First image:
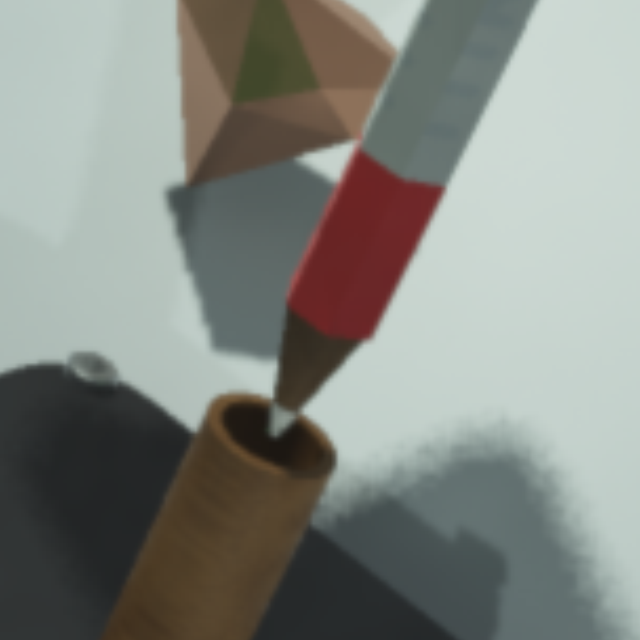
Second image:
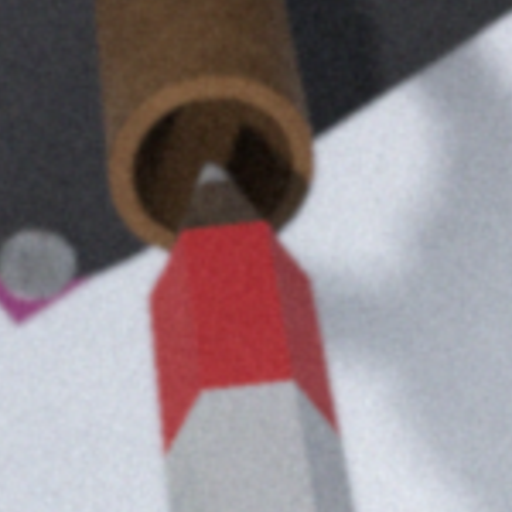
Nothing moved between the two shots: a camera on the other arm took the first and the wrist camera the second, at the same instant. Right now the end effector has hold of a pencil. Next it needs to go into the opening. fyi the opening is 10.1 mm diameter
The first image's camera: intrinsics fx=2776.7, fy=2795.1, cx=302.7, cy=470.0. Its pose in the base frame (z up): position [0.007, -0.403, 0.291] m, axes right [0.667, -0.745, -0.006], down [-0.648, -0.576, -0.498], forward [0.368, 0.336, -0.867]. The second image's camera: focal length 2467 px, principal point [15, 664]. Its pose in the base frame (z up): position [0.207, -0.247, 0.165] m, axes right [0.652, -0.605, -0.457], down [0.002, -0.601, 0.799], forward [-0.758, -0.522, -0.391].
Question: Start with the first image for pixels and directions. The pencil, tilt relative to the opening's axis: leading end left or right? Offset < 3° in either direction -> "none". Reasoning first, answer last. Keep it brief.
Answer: Leading end at [272, 433]
30 mm back along its center line: [407, 152]
If it were straight, that would be at [407, 152]
The difference has a component of 0.1 px left
At about 11.79 px/mm, that's 0.1 / 11.79 = 0.0 mm
Its rear end leans asin(0.0 / 30) = 0° that way
Answer: none
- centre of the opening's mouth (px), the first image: [272, 435]
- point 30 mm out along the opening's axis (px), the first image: [407, 154]
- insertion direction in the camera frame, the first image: [-0.39, 0.78, 0.49]
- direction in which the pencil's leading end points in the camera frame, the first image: [-0.39, 0.78, 0.49]
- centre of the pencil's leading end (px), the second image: [212, 171]
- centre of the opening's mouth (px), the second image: [212, 170]
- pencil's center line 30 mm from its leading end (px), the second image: [253, 454]
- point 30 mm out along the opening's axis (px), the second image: [254, 452]
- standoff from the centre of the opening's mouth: 0.2 mm
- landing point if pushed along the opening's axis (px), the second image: [211, 170]
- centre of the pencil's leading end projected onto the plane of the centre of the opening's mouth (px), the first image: [272, 434]
